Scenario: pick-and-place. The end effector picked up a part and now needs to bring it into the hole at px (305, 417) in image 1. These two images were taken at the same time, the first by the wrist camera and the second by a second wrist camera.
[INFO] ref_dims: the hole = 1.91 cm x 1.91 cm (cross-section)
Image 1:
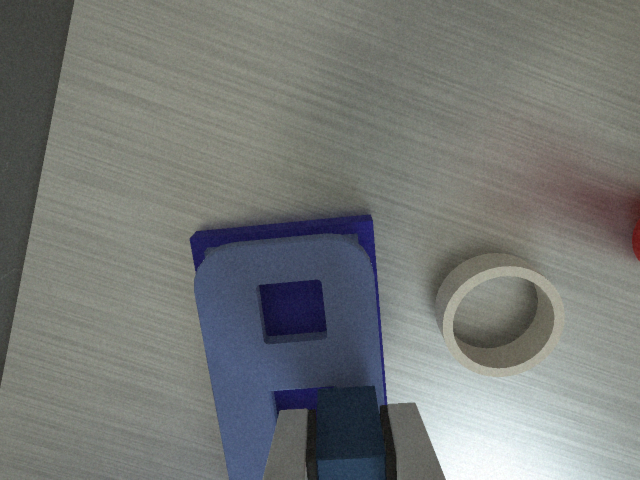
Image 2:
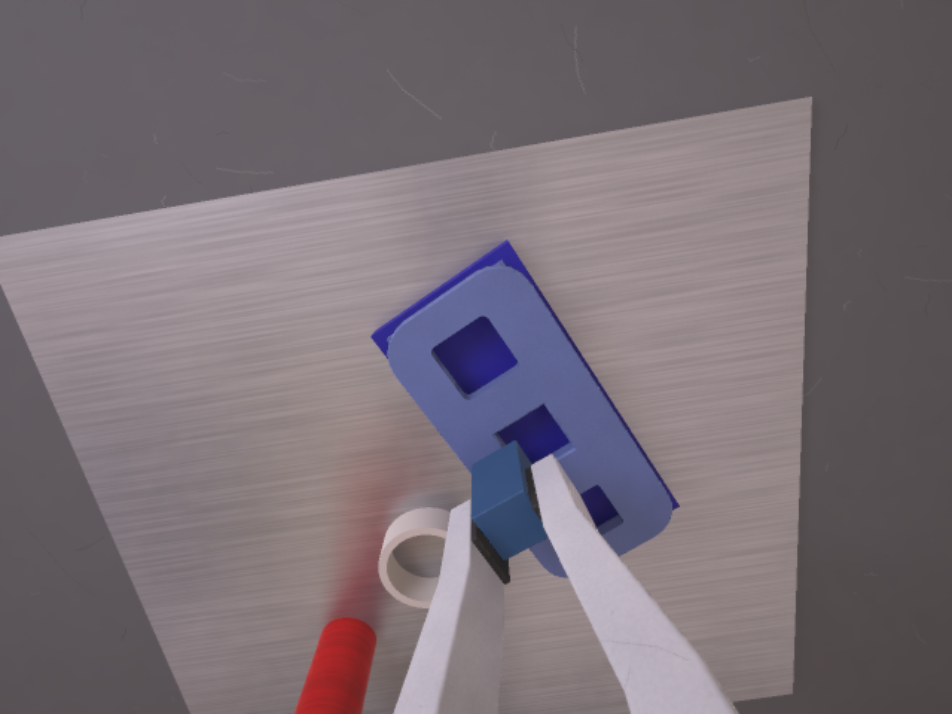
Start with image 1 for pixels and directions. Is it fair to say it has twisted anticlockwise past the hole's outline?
No

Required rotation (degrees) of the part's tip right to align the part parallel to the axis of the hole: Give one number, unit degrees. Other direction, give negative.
1

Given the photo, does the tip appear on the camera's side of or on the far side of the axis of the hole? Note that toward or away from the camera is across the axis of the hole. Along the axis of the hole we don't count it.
Camera's side

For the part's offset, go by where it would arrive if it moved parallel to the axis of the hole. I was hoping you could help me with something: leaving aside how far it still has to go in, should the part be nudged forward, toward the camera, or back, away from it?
back

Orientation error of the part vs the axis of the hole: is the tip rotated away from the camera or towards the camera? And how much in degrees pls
Towards, 1°
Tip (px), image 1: (347, 411)
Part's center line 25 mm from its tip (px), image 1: (351, 470)
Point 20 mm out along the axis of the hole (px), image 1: (302, 462)
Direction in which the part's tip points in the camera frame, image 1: [0.00, -0.30, 0.96]
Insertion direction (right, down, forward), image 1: [0.01, -0.28, 0.96]
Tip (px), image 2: (506, 471)
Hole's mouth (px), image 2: (534, 442)
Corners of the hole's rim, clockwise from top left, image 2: (494, 435), (544, 404), (574, 448), (526, 477)
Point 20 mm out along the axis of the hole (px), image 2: (543, 473)
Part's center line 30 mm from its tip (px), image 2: (513, 526)
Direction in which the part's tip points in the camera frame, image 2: [0.00, -0.29, 0.96]
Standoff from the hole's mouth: 2.2 mm
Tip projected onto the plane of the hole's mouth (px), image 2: (506, 467)
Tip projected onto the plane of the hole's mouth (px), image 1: (347, 406)
